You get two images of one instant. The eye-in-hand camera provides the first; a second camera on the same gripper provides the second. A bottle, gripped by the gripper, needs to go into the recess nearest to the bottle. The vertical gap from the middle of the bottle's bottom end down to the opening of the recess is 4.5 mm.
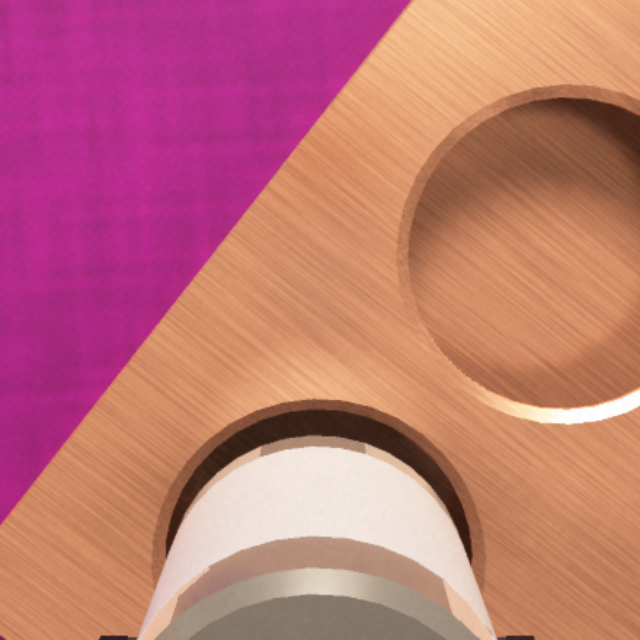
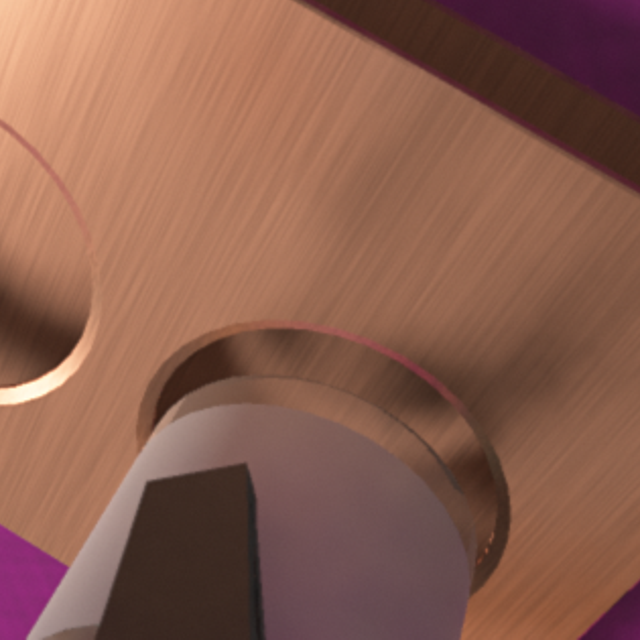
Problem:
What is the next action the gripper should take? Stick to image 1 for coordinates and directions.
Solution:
It's lined up and straight, so guide it straight in.
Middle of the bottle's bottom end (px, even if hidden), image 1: [317, 576]
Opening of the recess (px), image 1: [318, 563]
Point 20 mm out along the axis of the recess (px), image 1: [318, 619]
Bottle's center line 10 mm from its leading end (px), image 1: [317, 604]
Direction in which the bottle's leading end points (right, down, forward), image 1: [0.00, -0.07, 1.00]
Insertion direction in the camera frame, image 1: [0.00, -0.06, 1.00]
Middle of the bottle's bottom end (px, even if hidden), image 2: [307, 506]
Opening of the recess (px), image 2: [314, 483]
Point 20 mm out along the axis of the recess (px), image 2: [271, 588]
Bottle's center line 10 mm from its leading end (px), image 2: [286, 558]
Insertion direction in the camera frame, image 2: [0.32, -0.43, 0.84]
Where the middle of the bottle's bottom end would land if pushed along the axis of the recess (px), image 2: [316, 484]
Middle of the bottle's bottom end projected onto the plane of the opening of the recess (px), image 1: [317, 565]
